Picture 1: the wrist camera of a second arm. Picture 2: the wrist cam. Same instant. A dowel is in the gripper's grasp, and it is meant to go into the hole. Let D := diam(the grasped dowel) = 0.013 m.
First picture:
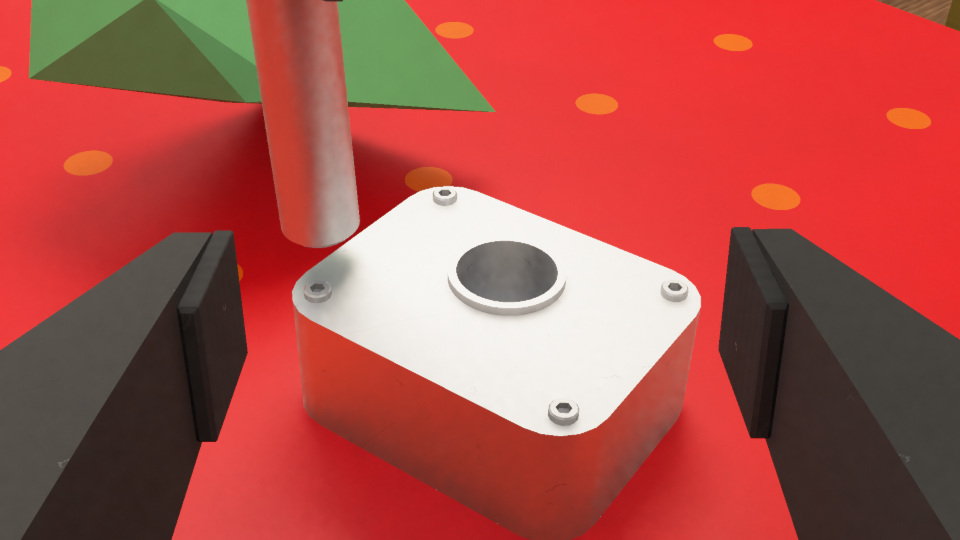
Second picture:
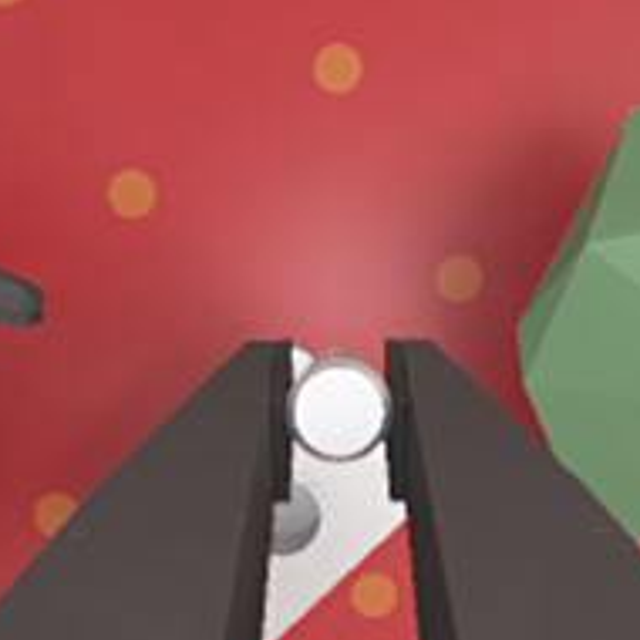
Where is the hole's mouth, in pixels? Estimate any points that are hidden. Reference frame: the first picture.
[507, 270]

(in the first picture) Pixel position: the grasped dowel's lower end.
[321, 229]

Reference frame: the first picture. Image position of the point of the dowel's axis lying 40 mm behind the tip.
[292, 4]

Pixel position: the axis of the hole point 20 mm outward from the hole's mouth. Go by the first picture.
[511, 167]

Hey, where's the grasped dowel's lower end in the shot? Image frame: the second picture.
[338, 378]

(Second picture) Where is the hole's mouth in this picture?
[281, 517]

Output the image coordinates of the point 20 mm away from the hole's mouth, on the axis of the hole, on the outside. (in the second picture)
[273, 544]

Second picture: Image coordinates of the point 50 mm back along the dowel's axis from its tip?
[338, 399]

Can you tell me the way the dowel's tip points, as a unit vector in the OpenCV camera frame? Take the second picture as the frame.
[0.00, -0.05, 1.00]

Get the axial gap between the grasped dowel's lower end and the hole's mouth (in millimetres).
3.3 mm

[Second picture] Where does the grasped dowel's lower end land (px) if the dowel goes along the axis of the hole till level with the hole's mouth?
[338, 377]

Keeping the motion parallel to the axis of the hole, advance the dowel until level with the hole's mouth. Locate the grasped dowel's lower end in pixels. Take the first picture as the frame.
[322, 245]

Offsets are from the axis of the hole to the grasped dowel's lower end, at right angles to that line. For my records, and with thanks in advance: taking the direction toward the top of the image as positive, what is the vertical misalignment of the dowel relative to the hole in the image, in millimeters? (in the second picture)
+29.2 mm

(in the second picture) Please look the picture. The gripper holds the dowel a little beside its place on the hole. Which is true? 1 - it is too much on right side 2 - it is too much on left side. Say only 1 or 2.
1

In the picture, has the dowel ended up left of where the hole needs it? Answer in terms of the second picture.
No

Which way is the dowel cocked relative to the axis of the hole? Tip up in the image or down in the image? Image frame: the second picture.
down

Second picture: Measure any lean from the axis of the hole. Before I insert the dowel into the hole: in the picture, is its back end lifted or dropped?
Lifted

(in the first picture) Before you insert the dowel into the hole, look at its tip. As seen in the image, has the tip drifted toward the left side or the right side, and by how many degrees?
The right side, 2 degrees

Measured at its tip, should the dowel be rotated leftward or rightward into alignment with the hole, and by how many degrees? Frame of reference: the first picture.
Leftward, 2°
